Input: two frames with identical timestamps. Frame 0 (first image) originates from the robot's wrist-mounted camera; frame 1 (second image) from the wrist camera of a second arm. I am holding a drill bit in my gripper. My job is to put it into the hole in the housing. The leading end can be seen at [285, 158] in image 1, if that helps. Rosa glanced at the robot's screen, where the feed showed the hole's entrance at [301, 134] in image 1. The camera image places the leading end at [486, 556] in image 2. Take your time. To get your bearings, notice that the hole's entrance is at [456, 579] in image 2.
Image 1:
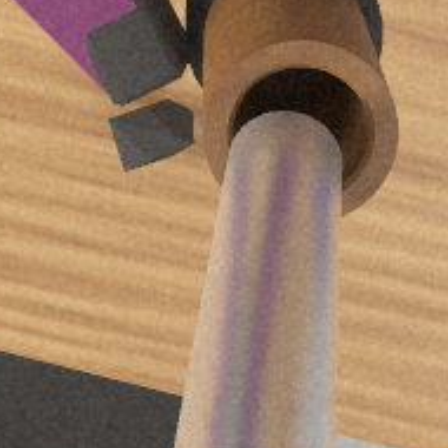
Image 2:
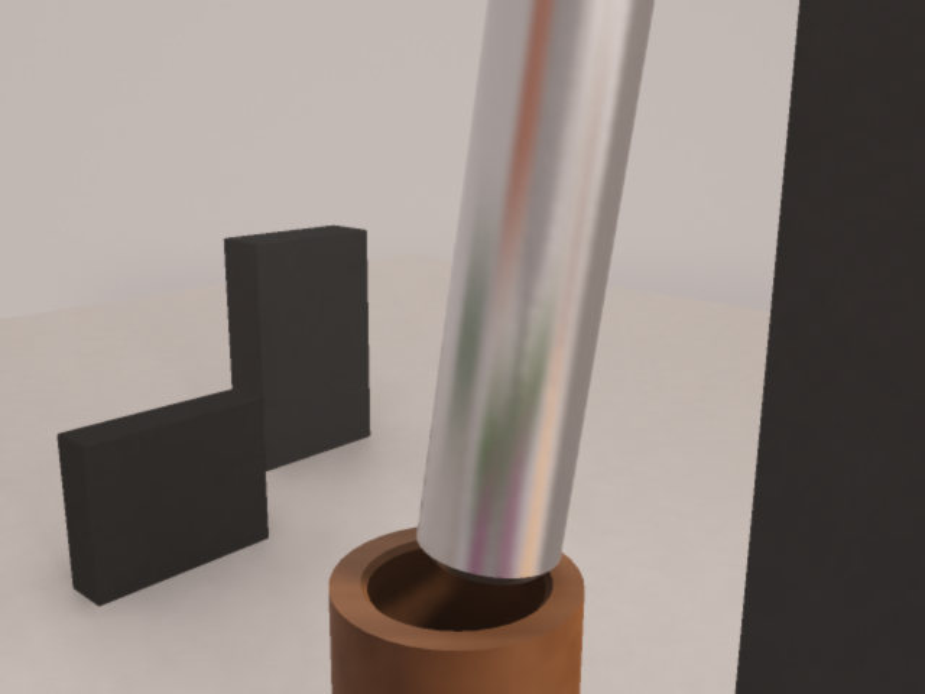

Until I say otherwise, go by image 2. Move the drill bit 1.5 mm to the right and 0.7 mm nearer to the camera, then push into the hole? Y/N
No. That move goes the wrong way. Swing the drill bit's tail end 7° to the left, pivoting on its leading end. Shift the drill bit 1.5 mm to the left and 0.7 mm nearer to the camera. Then push it straight in.
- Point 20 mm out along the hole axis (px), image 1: [323, 266]
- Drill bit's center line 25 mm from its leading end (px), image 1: [262, 378]
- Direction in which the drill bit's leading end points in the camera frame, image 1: [0.10, -0.29, 0.95]
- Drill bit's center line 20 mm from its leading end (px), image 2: [546, 162]
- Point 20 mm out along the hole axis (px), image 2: [459, 179]
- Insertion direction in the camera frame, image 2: [-0.01, 0.97, 0.25]
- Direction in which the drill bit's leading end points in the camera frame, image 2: [-0.13, 0.97, 0.22]
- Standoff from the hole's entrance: 0.9 mm
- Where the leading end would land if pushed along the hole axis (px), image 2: [486, 572]
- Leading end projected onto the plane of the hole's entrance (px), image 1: [285, 153]
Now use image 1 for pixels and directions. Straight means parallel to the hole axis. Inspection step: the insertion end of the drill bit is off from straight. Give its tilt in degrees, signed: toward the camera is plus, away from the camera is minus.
4°
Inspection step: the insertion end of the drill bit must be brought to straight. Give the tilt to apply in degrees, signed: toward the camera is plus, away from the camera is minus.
-4°
